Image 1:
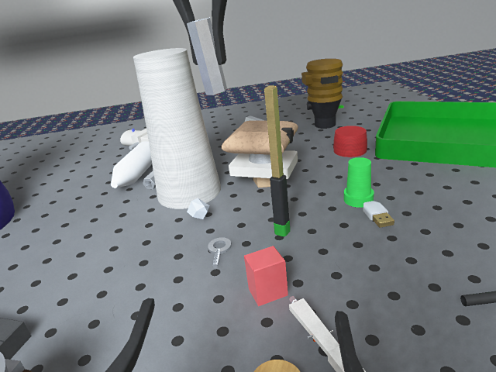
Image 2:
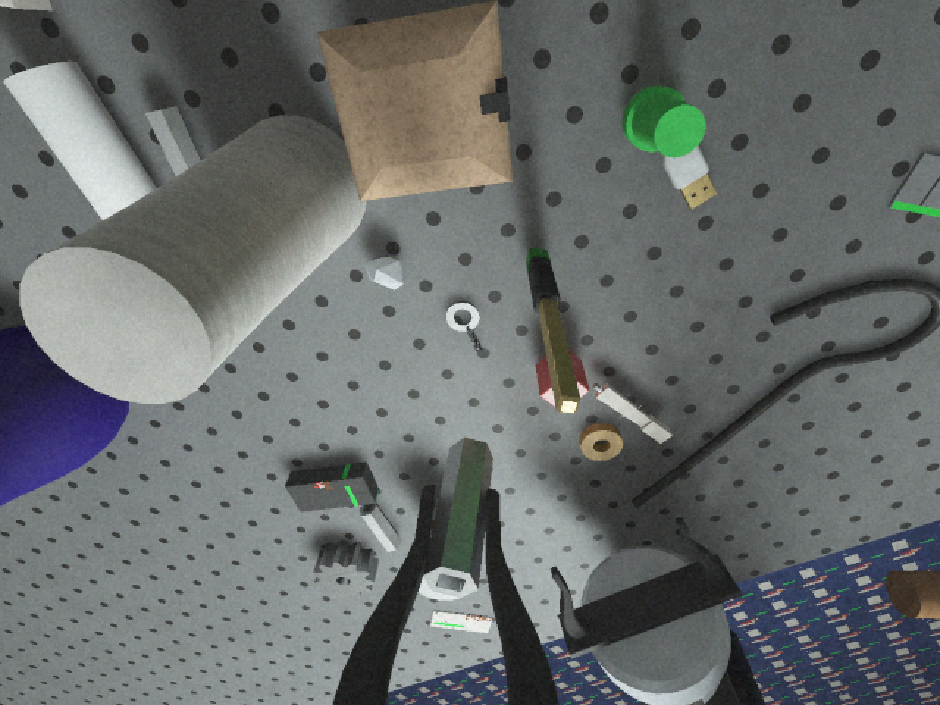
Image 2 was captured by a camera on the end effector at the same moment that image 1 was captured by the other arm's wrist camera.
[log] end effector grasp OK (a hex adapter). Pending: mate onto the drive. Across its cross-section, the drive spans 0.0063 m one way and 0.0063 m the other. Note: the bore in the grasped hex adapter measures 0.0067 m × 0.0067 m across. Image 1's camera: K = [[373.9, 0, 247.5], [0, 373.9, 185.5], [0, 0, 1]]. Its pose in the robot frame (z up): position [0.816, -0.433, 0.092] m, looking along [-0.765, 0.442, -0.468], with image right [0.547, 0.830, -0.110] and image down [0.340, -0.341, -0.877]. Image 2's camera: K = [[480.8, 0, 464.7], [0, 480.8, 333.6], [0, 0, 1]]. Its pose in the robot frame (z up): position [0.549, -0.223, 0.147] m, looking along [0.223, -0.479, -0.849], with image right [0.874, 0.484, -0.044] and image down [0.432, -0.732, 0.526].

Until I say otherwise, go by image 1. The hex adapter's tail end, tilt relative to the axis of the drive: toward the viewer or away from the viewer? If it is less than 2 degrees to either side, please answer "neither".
neither

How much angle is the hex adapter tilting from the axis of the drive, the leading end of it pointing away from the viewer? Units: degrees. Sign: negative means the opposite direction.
0

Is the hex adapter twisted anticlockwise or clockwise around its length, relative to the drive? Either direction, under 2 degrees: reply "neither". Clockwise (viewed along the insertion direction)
Clockwise

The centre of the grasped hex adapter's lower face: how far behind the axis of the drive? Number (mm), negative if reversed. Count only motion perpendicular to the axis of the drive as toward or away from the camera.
-2

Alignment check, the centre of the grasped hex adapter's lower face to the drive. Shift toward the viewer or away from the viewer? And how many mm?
2 mm away

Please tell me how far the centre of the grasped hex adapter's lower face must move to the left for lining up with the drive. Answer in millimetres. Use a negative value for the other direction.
-35

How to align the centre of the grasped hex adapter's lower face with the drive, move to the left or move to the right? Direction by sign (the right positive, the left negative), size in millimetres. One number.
35

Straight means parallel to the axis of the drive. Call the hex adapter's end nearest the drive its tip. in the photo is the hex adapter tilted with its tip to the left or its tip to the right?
right

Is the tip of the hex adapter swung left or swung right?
It's swung right.

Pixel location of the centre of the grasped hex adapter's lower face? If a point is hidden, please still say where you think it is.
[216, 91]

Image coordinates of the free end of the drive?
[270, 86]

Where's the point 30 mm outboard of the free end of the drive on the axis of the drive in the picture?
[266, 37]

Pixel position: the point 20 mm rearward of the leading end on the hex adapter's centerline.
[208, 59]

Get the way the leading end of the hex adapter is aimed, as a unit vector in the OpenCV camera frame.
[0.21, 0.86, 0.46]

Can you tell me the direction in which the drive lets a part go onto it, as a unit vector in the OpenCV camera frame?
[0.11, 0.88, 0.47]

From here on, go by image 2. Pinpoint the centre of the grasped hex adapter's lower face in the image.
[471, 452]

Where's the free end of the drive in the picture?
[568, 407]

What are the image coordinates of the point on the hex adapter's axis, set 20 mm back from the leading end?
[463, 505]

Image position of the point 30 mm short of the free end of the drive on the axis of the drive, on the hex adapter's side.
[585, 486]

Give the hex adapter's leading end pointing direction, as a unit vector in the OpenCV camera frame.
[0.13, -0.56, 0.81]

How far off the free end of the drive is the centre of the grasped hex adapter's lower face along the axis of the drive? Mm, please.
1 mm

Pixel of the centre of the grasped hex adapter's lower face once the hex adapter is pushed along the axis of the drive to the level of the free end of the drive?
[471, 449]

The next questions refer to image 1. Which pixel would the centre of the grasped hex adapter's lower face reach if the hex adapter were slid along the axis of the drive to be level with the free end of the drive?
[217, 93]

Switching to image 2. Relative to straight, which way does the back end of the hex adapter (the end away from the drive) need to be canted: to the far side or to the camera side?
Camera side

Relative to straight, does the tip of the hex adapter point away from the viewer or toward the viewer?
toward
